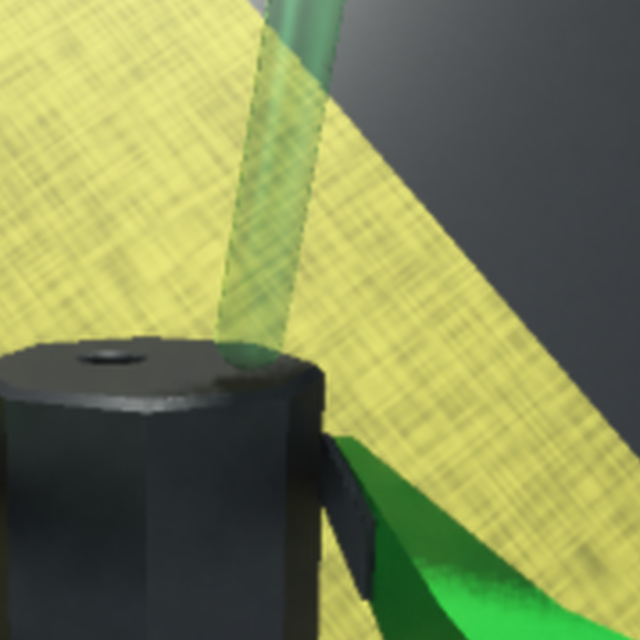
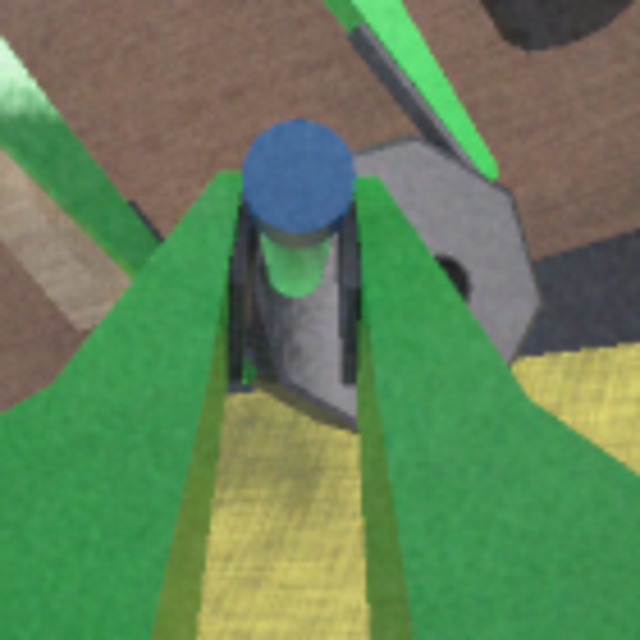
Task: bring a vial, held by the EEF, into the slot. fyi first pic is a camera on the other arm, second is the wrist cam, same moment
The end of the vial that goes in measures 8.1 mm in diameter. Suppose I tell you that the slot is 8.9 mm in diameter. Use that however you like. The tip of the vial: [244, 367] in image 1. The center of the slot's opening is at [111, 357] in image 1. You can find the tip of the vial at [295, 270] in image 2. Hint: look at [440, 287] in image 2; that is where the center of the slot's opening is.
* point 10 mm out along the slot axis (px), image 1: [111, 282]
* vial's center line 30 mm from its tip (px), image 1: [286, 116]
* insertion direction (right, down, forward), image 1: [0.00, 0.99, 0.16]
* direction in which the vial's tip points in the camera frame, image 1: [-0.13, 0.93, 0.34]
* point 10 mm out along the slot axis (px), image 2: [462, 286]
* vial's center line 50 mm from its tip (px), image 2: [296, 232]
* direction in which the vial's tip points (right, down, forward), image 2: [-0.02, 0.20, 0.98]
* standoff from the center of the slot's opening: 1.8 mm
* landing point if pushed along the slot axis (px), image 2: [292, 270]
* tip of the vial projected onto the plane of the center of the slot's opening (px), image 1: [244, 381]
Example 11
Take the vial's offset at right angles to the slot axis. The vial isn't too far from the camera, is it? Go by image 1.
No, it isn't.
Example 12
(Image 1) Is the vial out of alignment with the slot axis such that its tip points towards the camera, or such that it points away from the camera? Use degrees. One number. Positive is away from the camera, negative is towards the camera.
+11
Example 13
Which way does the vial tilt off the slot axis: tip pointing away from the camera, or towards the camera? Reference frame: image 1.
away
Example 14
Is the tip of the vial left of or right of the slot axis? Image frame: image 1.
right
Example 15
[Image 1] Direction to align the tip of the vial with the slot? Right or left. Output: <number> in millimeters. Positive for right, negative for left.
-16.6
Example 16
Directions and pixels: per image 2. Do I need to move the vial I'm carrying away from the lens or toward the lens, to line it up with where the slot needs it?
I need to move it away from the lens.
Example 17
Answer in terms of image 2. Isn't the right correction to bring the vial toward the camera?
No
